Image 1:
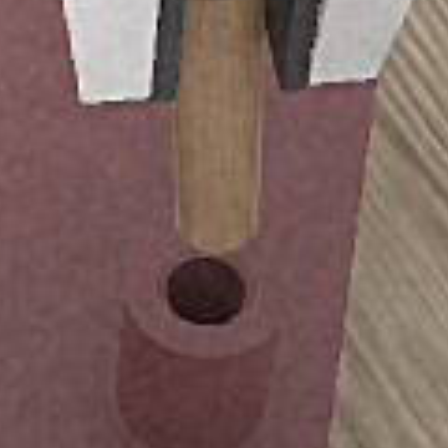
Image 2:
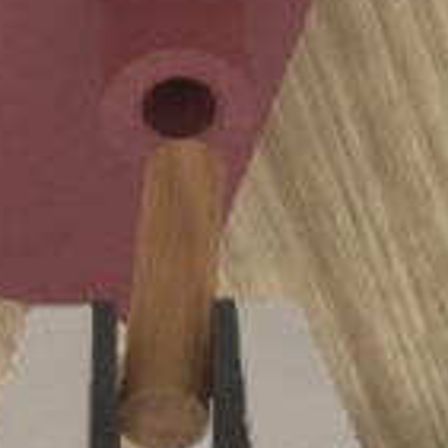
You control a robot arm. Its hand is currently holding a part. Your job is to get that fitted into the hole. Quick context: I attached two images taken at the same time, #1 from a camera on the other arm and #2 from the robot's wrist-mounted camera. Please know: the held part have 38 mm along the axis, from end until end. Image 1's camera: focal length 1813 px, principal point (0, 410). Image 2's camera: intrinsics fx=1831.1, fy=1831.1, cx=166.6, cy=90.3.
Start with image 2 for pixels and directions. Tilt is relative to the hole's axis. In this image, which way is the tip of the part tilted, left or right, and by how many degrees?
Right, 5 degrees
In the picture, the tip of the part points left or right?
right
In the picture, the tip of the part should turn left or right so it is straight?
left
